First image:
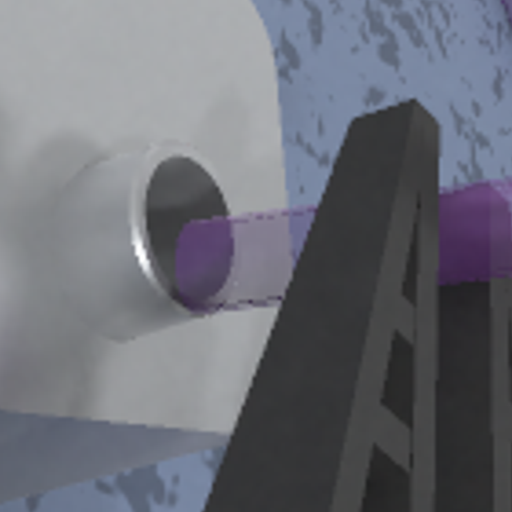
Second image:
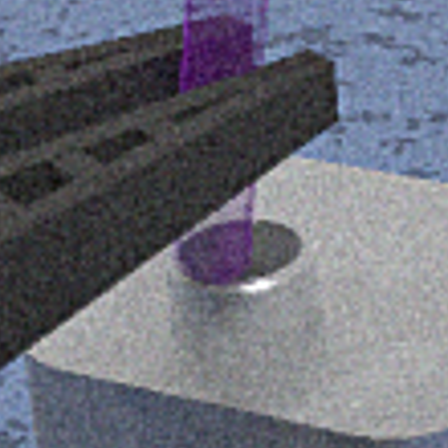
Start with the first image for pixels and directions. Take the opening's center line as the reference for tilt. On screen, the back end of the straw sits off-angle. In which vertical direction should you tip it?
Up

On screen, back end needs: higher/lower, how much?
Higher, 8.9°

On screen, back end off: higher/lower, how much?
Lower, 8.9°

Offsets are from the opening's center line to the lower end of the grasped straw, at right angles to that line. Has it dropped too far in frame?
Yes

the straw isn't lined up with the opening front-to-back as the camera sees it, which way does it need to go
back, away from the camera

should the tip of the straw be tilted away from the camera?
yes
